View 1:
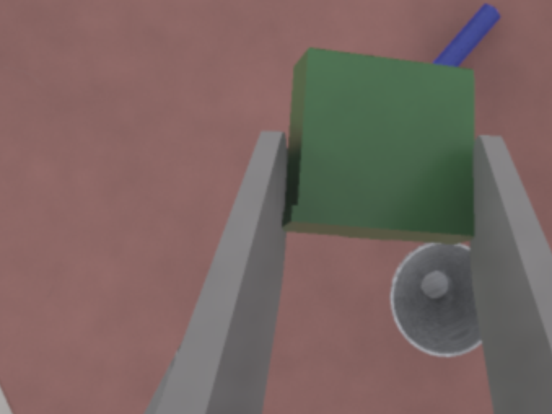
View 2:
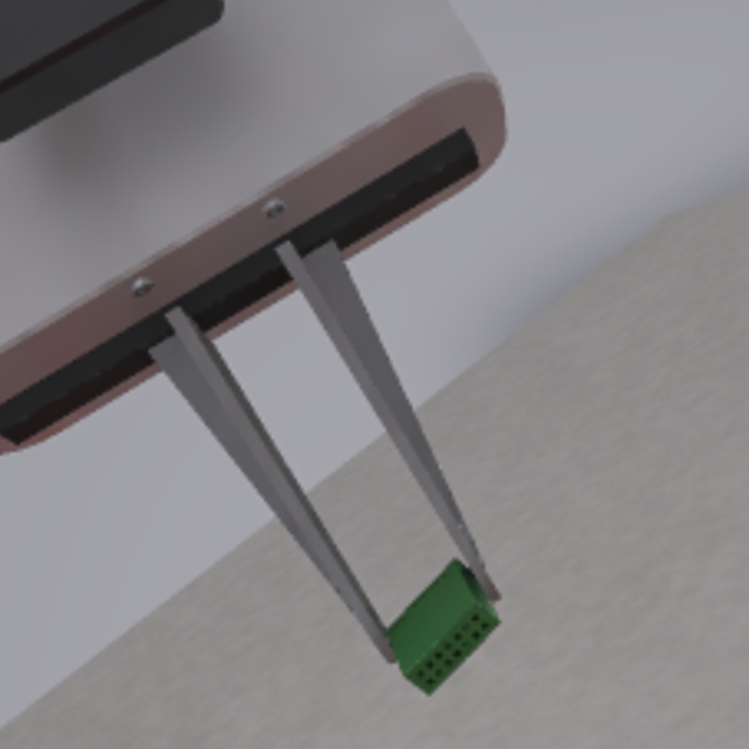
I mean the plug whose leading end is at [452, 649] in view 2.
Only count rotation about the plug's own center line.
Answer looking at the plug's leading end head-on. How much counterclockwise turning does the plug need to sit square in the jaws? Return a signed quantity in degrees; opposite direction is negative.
-17
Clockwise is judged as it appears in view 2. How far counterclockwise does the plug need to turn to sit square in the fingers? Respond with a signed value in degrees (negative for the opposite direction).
-17
